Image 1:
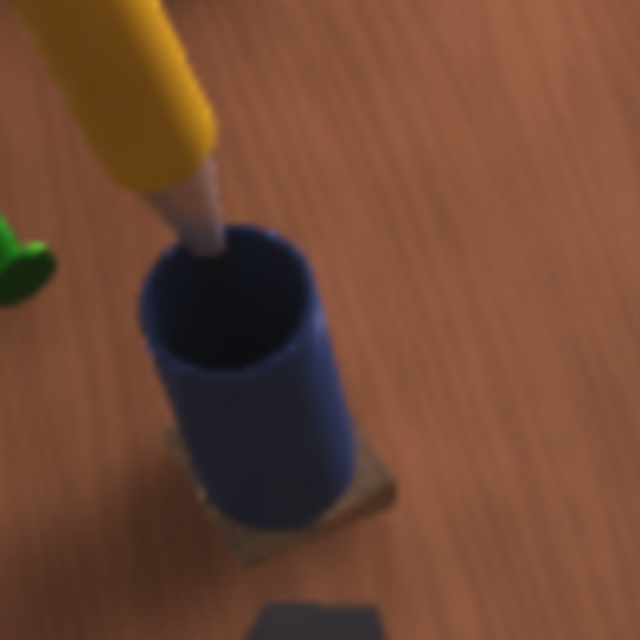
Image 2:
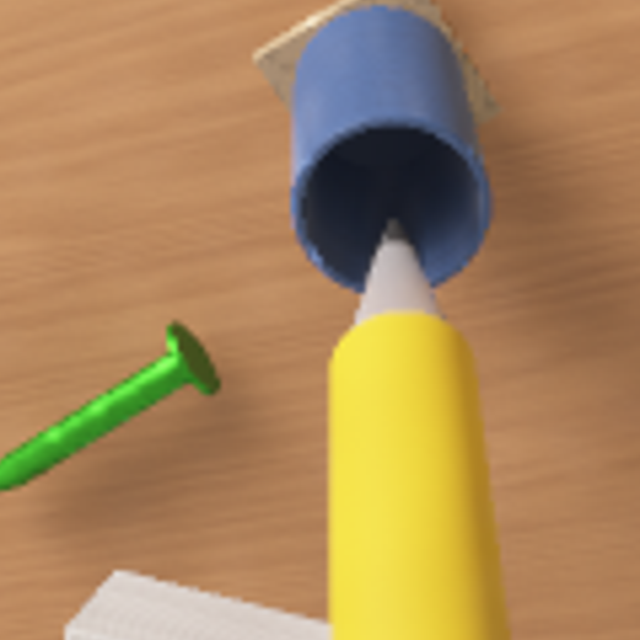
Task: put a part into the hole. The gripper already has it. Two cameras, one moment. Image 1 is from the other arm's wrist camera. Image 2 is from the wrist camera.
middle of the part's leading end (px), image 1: (224, 273)
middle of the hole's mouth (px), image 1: (226, 299)
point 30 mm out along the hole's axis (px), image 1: (187, 174)
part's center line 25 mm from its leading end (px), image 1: (169, 166)
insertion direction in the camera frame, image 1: [0.23, 0.57, 0.79]
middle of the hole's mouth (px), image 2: (391, 209)
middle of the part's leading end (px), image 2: (393, 225)
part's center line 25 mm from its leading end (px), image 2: (401, 342)
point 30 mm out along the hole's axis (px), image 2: (403, 318)
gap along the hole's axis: 7 mm
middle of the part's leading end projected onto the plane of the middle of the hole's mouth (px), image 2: (391, 203)
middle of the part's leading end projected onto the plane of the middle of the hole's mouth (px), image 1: (231, 299)

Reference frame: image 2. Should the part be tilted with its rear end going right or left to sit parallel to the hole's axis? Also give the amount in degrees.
right, 1°

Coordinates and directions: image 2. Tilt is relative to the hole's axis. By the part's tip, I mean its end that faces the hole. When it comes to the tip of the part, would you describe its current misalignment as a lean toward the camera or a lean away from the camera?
Toward

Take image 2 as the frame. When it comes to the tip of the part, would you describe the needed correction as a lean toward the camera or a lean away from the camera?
Away

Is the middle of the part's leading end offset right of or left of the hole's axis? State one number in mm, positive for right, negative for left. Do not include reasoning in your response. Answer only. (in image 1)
+1
